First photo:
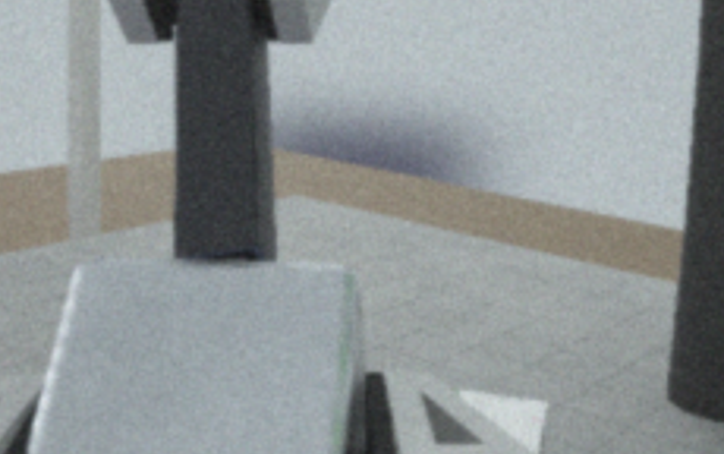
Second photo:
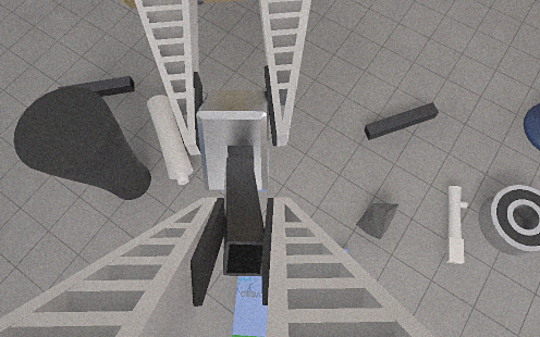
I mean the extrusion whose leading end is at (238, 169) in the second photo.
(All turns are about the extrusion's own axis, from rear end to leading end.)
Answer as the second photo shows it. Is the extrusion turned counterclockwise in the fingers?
No
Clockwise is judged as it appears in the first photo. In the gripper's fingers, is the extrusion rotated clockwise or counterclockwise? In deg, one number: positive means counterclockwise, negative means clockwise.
7.6
